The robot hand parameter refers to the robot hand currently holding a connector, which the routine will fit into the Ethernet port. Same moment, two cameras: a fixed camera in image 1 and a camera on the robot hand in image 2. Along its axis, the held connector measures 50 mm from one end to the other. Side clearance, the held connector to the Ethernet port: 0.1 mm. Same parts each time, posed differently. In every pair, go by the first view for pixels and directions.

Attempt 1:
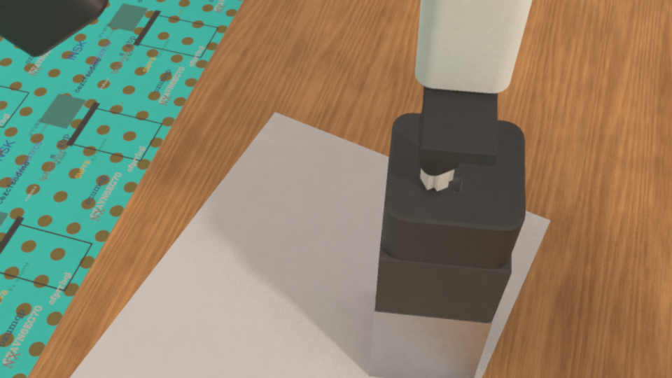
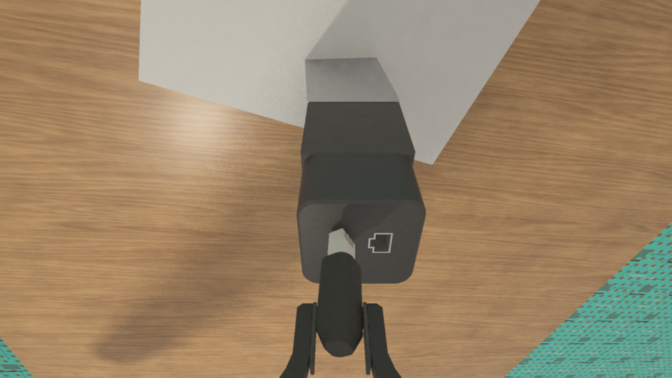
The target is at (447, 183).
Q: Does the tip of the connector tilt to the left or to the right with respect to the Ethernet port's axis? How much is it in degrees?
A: 1° right
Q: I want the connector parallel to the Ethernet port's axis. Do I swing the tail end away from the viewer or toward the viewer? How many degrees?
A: 2° away
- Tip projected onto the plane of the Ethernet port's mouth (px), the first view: (435, 181)

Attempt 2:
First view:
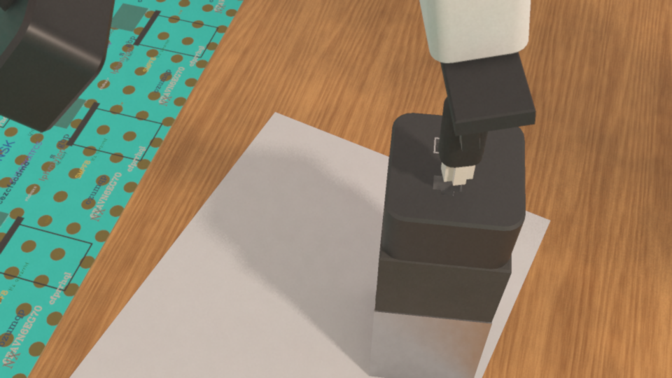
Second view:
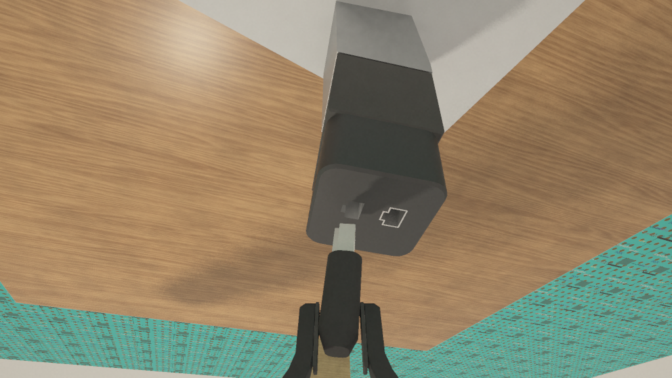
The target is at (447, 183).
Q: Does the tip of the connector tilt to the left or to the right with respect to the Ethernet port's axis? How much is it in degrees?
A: 1° right
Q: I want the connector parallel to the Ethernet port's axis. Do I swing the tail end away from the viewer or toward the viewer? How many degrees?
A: 1° away
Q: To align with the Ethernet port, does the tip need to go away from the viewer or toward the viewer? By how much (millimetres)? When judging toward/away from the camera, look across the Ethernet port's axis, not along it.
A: 1.3 mm away
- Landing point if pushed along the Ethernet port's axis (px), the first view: (453, 187)

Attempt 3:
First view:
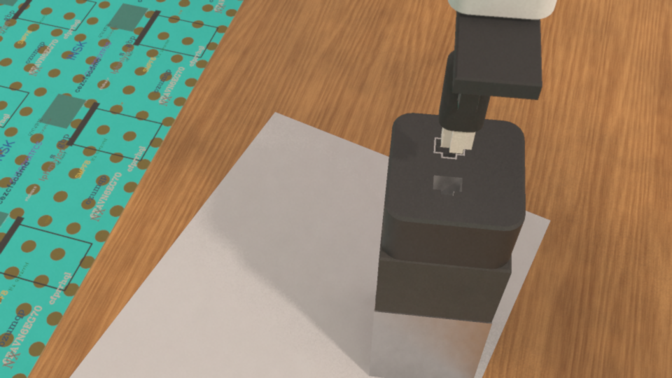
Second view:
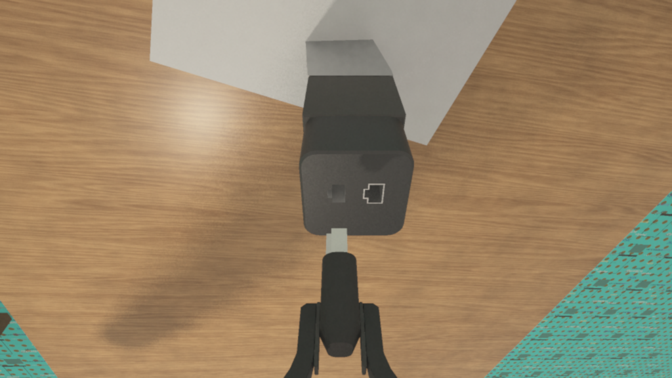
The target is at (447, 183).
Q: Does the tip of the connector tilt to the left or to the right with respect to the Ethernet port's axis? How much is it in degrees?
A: 0°
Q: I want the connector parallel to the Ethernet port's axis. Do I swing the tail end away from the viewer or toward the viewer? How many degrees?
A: 0°
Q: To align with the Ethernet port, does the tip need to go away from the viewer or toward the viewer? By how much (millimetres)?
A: 0.0 mm
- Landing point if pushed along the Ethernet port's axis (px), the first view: (447, 183)

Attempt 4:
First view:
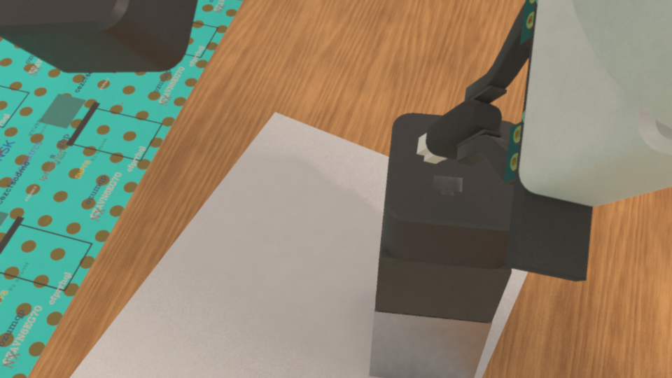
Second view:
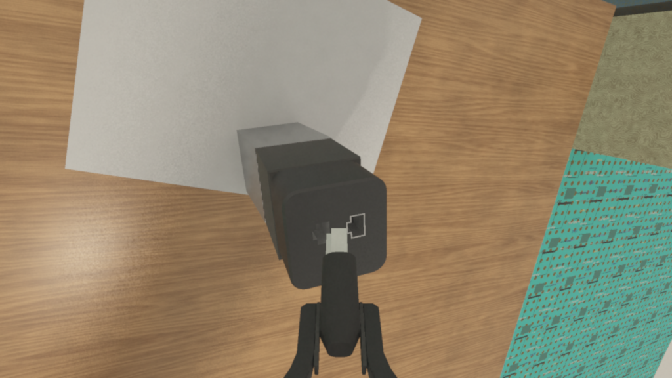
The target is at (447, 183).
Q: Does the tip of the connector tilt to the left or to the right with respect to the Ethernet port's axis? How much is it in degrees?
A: 20° left
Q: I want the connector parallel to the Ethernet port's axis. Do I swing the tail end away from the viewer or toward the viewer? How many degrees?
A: 18° away
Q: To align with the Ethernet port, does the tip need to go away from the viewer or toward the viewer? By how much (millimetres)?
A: 0.2 mm toward
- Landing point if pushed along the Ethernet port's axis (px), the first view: (426, 179)

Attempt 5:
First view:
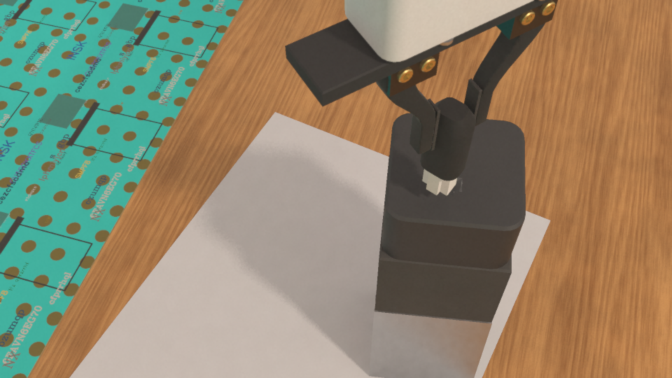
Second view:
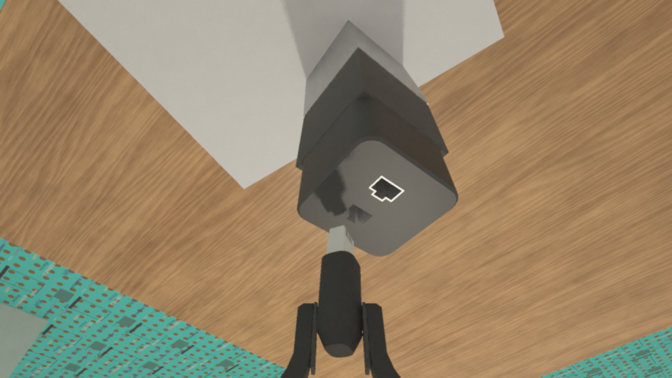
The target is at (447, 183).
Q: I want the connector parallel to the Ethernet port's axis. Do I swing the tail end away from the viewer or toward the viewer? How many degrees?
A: 2° away
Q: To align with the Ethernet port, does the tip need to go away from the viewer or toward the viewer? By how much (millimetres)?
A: 7.2 mm away
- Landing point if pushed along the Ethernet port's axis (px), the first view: (436, 196)

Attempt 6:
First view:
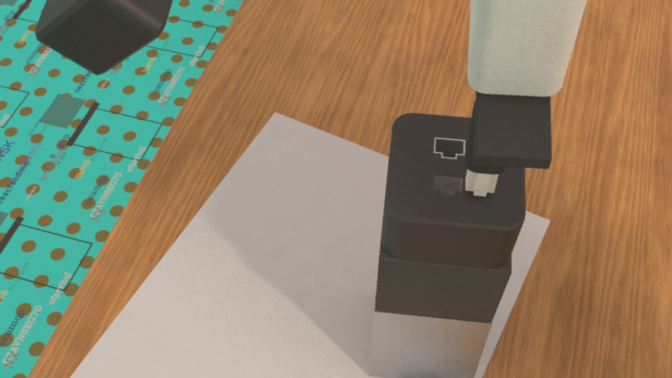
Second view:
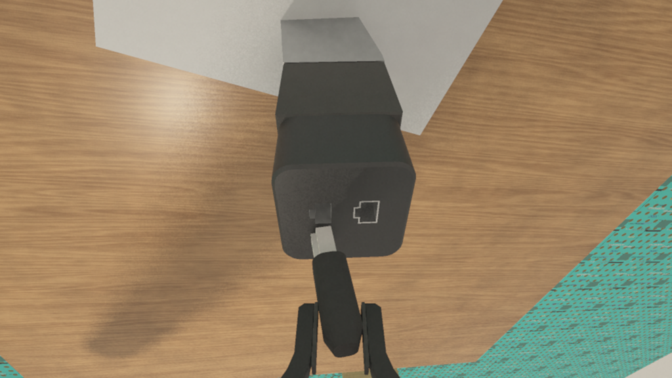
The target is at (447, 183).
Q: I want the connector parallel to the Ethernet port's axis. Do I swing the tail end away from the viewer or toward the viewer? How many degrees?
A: 8° toward
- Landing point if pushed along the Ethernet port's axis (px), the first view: (479, 186)
